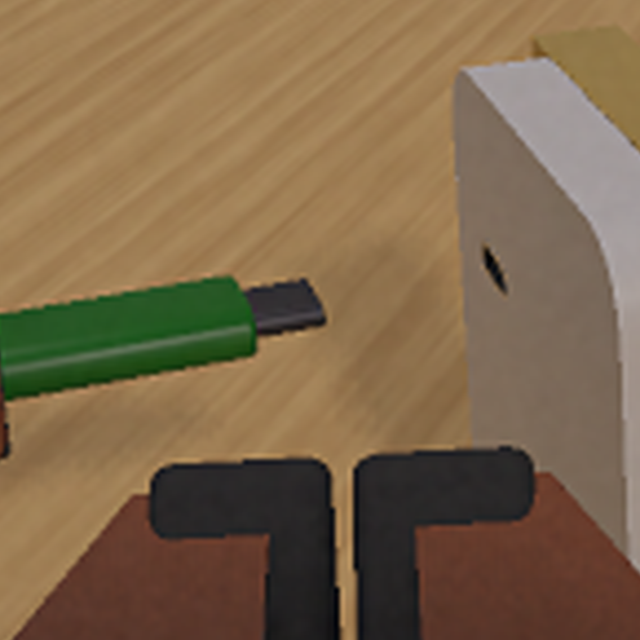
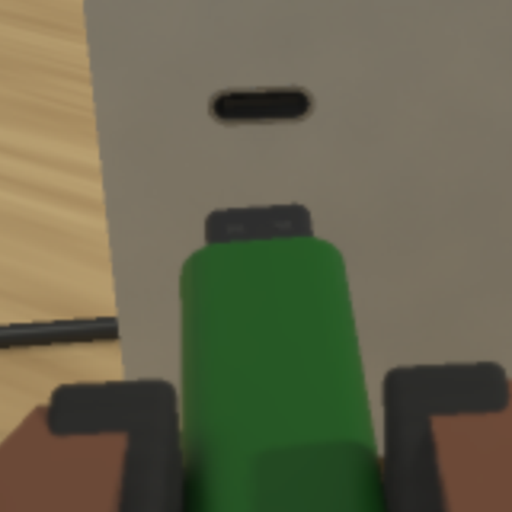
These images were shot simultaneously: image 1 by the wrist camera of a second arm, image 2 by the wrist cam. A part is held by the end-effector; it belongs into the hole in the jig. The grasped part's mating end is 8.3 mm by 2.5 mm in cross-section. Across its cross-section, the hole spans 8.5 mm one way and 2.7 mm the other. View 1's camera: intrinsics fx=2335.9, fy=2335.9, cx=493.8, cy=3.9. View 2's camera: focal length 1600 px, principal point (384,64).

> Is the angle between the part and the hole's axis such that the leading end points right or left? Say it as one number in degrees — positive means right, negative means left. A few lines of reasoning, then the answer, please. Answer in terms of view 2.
Leading end at (257,218)
30 mm back along its center line: (281,472)
If it were straight, that would be at (255,474)
The difference has a component of 25.7 px right
At about 16.19 px/mm, that's 25.7 / 16.19 = 1.6 mm
Its back end leans asin(1.6 / 30) = 3° that way, so its leading end points left
Answer: -3
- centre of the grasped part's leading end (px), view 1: (316,302)
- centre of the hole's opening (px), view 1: (493,268)
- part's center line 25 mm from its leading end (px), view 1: (54,347)
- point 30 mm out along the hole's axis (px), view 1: (187,315)
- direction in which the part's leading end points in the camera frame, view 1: [0.95, -0.14, 0.28]
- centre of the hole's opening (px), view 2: (261,105)
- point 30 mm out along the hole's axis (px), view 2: (260,300)
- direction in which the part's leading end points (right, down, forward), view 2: [-0.12, -0.44, 0.89]
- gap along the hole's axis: 17.7 mm
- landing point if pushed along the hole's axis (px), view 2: (258,113)
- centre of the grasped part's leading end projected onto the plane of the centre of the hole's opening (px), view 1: (493,274)
